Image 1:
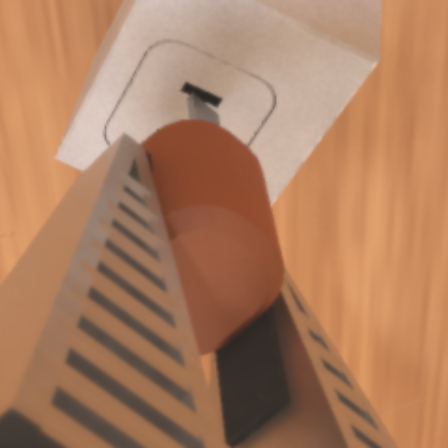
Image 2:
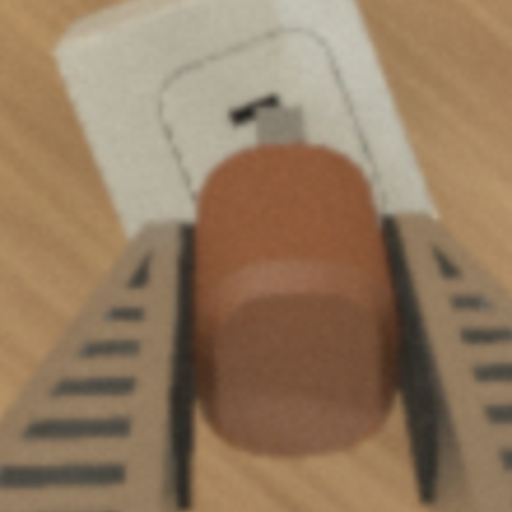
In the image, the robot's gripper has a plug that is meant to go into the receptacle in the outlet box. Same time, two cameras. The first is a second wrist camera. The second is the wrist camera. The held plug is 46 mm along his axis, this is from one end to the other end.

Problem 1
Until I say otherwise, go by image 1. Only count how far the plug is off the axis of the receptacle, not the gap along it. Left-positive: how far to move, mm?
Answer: -1.2 mm

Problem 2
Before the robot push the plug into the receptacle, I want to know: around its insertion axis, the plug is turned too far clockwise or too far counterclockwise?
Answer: Too far clockwise

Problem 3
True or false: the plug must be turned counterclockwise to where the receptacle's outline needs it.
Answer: True

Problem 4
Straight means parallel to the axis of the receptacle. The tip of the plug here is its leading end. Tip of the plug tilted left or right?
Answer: Left

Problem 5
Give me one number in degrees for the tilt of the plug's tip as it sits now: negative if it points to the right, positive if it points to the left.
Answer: +10°

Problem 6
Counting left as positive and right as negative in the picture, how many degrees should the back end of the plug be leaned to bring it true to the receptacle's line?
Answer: 10°

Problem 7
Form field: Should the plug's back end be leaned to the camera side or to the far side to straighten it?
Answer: The back end should be leaned 14° to the far side.
